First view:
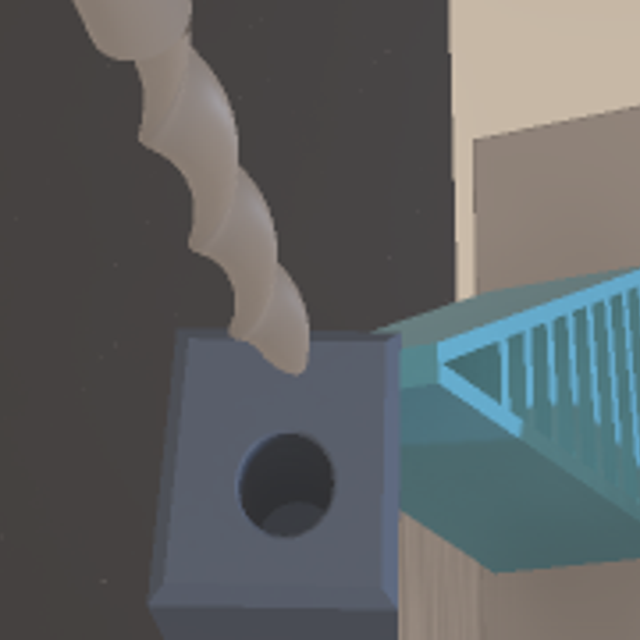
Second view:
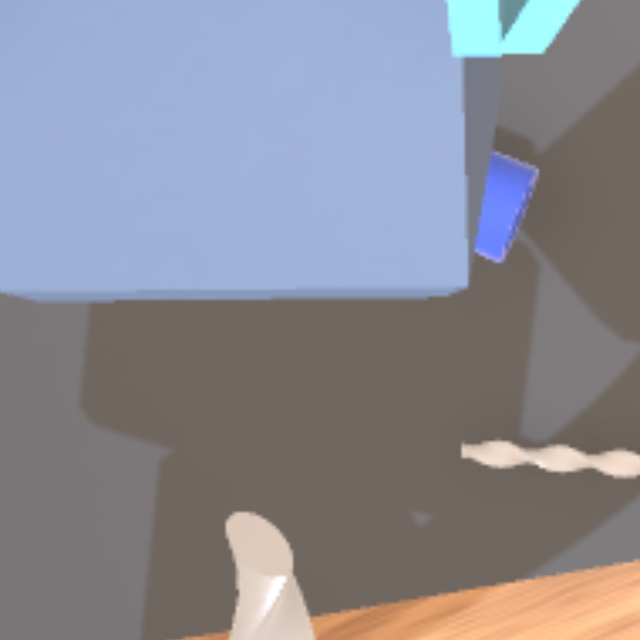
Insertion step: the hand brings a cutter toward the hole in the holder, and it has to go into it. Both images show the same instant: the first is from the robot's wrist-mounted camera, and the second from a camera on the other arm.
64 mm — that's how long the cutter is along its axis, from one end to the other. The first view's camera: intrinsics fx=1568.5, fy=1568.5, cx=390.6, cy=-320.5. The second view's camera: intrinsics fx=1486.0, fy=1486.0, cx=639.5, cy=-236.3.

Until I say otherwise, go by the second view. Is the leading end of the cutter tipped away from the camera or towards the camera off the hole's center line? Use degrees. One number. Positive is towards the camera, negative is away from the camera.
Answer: 7
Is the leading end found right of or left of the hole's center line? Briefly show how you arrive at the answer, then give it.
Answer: Leading end at (259, 543), hole at (317, 213)
Gap along the axis ≈ 15.4 mm
Pushed straight in, it lands at (239, 215)
Its miss has a component of 79.0 px left
Scale that way ≈ 25.39 px/mm
Offset = 79.0 / 25.39 = 3.1 mm
=> Left
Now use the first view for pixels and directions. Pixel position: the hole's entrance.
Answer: (285, 482)
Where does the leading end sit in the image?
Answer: (278, 345)
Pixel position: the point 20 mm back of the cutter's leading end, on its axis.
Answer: (211, 185)
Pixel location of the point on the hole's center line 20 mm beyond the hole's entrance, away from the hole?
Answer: (267, 374)
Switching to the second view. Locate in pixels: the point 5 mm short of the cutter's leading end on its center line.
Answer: (264, 633)
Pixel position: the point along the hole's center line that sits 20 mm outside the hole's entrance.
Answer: (338, 632)
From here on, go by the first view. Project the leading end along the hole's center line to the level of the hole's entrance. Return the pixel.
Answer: (290, 430)
